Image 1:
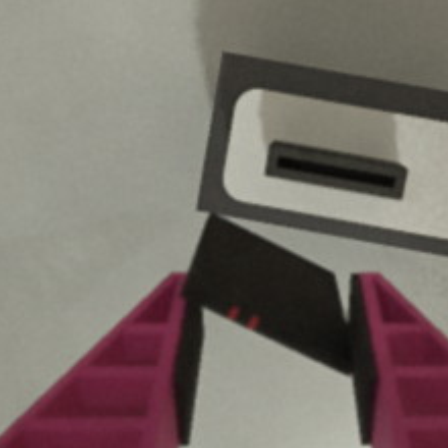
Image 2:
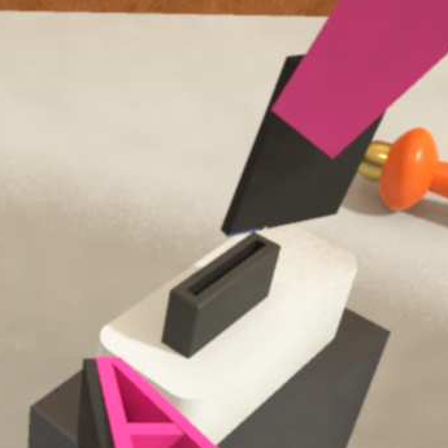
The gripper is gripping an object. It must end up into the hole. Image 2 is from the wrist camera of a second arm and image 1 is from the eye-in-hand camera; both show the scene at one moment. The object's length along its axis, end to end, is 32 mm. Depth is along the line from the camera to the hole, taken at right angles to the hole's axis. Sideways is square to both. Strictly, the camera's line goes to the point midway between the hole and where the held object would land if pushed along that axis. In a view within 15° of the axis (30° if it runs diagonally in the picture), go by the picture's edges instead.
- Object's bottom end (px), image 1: (270, 247)
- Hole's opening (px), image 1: (336, 172)
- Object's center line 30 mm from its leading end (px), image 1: (268, 324)
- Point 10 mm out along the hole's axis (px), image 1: (338, 177)
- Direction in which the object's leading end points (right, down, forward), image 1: [-0.01, -0.20, 0.98]
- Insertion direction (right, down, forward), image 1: [0.04, -0.08, 1.00]
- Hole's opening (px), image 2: (227, 266)
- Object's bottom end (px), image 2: (279, 222)
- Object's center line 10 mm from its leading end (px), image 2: (300, 174)
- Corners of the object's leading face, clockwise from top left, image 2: (219, 230), (327, 208), (336, 215), (227, 238)
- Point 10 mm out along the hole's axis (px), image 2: (236, 226)
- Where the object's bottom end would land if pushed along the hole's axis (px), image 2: (254, 321)
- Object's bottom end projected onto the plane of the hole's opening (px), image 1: (277, 223)
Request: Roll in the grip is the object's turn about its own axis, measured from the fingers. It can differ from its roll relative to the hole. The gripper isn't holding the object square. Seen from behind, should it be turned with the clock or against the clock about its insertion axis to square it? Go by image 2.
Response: It should be turned against the clock.
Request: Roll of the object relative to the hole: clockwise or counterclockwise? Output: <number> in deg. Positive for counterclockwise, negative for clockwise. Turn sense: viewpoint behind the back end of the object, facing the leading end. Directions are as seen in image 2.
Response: -18
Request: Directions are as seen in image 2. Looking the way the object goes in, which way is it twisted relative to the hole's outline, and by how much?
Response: Clockwise, 18°
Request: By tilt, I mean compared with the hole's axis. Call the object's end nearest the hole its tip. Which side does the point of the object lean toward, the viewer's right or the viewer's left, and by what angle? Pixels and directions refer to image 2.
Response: The viewer's left, 7°
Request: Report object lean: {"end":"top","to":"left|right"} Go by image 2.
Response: {"end":"top","to":"right"}
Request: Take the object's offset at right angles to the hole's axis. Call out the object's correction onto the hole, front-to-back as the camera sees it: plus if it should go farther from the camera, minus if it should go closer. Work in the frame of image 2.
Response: +14.4 mm
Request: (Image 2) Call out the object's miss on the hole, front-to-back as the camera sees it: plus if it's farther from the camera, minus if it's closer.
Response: -14.4 mm
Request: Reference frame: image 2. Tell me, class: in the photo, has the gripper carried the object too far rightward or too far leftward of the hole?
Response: It has carried it too far rightward.
